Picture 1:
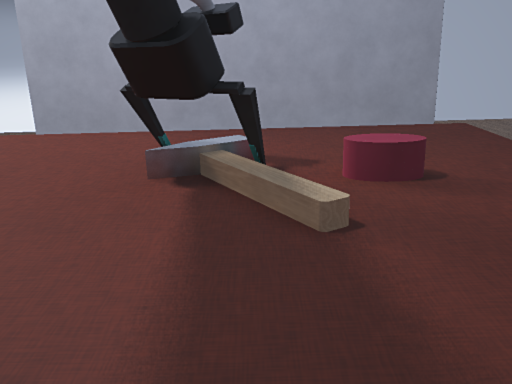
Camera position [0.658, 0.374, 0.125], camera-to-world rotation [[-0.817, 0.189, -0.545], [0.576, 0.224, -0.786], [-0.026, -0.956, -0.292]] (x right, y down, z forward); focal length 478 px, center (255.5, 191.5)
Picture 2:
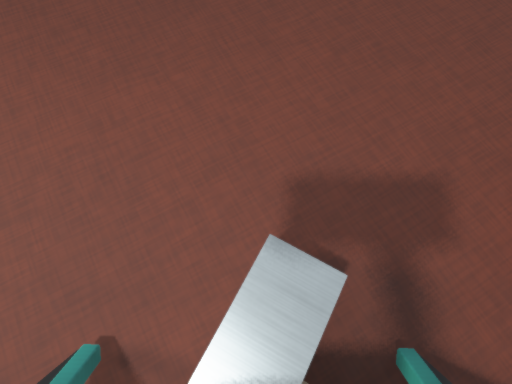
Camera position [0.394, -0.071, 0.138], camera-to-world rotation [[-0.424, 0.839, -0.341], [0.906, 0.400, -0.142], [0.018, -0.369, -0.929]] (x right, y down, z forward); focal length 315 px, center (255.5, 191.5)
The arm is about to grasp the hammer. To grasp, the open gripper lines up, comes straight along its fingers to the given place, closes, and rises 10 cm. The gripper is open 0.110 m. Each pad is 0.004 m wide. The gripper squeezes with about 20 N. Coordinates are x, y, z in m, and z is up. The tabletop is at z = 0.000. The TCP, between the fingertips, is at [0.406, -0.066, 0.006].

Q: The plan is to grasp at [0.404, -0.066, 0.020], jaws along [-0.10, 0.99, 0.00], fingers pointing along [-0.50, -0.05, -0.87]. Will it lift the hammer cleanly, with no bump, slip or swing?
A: Yes.

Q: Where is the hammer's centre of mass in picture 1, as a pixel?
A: [213, 157]
